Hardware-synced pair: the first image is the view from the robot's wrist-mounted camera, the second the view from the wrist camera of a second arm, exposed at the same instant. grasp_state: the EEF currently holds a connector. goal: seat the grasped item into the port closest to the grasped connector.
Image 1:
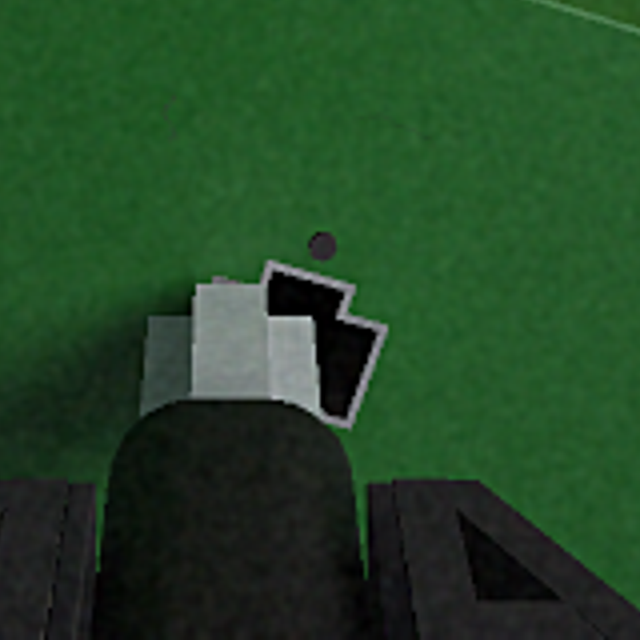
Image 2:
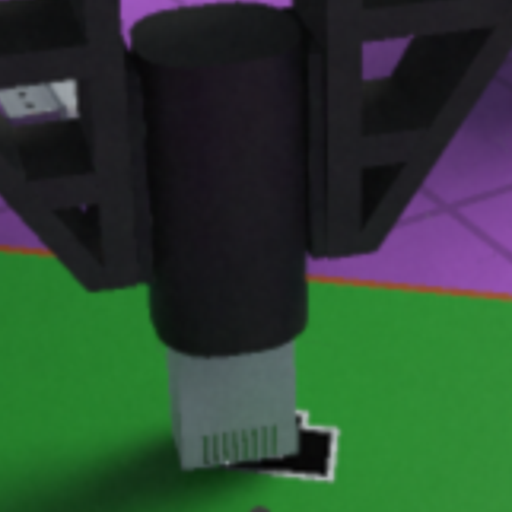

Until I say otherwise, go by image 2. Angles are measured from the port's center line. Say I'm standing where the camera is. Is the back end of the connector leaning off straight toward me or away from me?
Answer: Away
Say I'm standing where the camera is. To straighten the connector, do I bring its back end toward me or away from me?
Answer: Toward
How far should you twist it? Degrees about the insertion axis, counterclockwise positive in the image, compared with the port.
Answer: -19
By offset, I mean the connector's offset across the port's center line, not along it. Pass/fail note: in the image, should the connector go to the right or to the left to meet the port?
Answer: To the right
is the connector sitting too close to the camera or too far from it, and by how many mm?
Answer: too close to the camera, 0.8 mm
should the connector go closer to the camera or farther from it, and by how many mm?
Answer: farther from the camera, 0.8 mm
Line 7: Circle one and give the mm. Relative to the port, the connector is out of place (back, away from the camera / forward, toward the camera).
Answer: Forward, toward the camera, 0.8 mm
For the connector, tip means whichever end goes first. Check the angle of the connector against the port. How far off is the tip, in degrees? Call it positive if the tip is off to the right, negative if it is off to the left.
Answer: +4°
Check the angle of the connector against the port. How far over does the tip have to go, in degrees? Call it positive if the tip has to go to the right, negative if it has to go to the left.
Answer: -4°
